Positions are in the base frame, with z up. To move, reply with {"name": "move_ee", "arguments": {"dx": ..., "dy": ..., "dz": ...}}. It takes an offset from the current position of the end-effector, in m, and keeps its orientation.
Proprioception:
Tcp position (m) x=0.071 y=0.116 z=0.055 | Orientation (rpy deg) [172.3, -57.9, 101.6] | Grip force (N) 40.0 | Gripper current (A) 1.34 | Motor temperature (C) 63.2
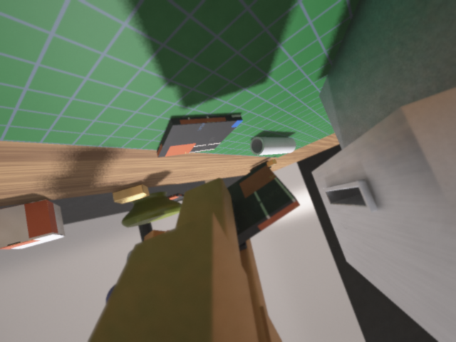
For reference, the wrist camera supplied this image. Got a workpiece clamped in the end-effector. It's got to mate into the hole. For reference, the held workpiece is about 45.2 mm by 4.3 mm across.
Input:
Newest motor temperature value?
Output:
63.2 C
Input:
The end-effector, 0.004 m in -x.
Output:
{"name": "move_ee", "arguments": {"dx": -0.004, "dy": 0.000, "dz": 0.000}}
